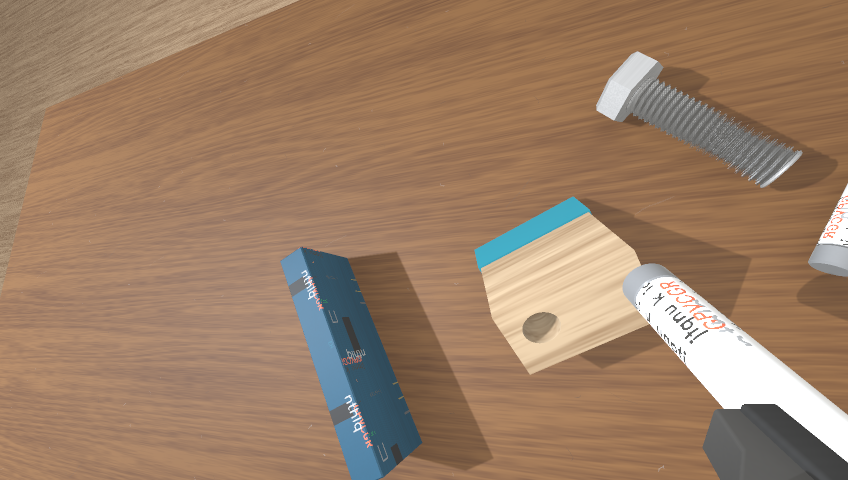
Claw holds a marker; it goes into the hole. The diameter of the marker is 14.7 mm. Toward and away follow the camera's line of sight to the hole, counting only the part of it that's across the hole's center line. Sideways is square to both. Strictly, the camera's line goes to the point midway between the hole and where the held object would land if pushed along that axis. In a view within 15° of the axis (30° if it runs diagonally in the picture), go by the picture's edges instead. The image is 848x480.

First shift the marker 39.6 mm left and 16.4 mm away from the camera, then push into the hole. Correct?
Yes. It's already straight, so go ahead.
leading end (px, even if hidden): (644, 282)
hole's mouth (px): (541, 328)
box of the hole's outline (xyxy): [522, 312, 561, 343]
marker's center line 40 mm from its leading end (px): (744, 377)
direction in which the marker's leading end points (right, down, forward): [0.03, -0.41, 0.91]
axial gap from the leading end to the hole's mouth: 23.0 mm
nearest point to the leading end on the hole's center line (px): (558, 367)
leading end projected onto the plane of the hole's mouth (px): (612, 251)
